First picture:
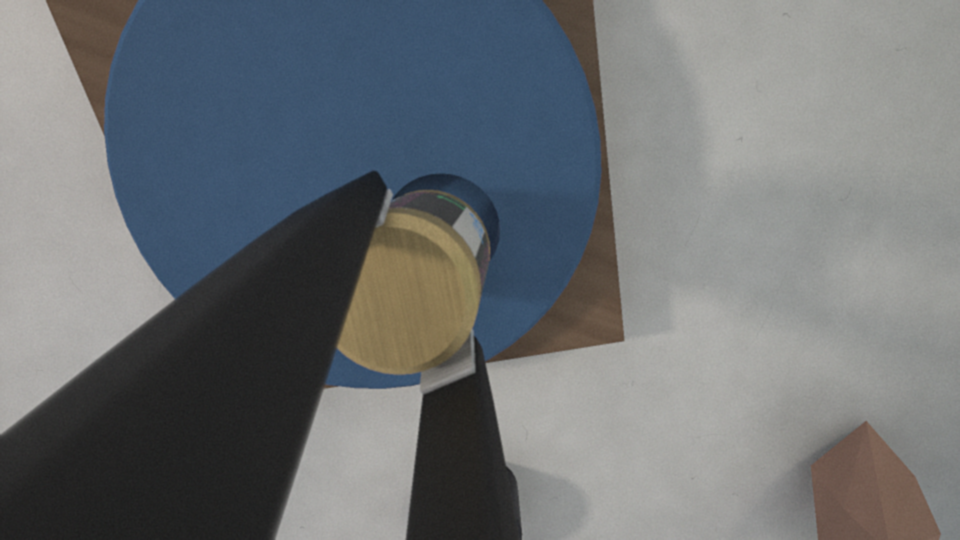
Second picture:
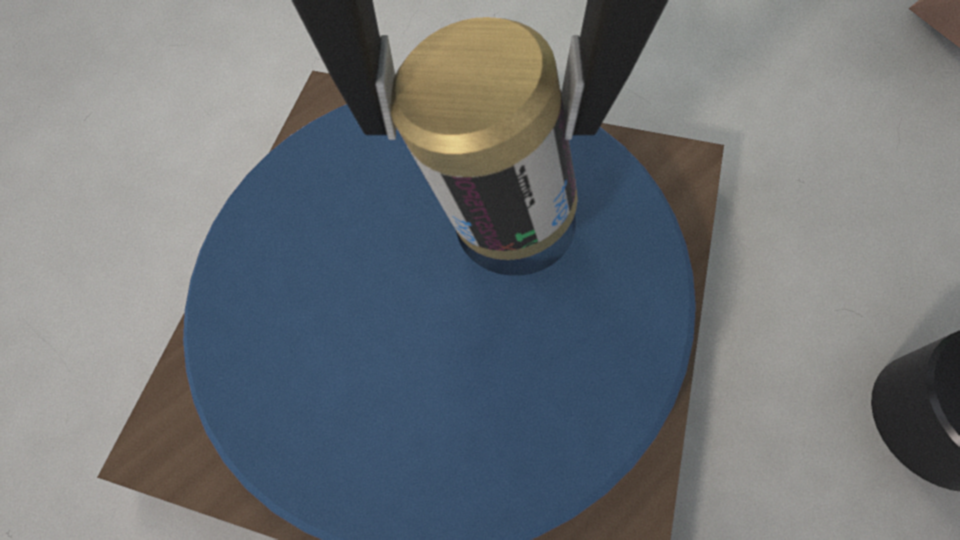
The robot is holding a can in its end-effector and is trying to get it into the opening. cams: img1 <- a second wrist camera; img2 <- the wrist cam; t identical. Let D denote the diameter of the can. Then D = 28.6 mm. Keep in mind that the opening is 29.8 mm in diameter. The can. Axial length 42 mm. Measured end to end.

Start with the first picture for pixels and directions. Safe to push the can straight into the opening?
No. Tilt the can's tail end 6° to the right and 8° away from the viewer, pivoting on its leading end. Move the can 2 mm to the right and 1 mm toward the viewer. Then guide it straight in.

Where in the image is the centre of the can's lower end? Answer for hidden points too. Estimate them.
[430, 248]

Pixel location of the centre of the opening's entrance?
[442, 230]

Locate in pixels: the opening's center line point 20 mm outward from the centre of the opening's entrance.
[437, 259]

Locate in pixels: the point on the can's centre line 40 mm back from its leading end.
[395, 295]

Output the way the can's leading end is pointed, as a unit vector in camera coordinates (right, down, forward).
[0.07, -0.24, 0.97]

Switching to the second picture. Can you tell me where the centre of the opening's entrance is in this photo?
[515, 220]

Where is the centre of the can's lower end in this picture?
[515, 207]

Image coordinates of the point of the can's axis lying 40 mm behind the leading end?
[470, 84]

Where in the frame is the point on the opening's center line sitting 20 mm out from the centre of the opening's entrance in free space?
[514, 174]

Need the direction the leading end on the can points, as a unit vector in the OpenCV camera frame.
[0.24, 0.41, 0.88]

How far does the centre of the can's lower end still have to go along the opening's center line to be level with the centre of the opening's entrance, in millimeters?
10 mm

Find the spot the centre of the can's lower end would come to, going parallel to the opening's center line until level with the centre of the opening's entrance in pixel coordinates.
[515, 229]

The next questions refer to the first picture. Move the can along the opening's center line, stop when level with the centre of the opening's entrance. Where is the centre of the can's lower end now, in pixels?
[433, 234]

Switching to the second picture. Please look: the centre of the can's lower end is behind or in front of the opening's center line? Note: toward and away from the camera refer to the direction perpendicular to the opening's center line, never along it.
In front
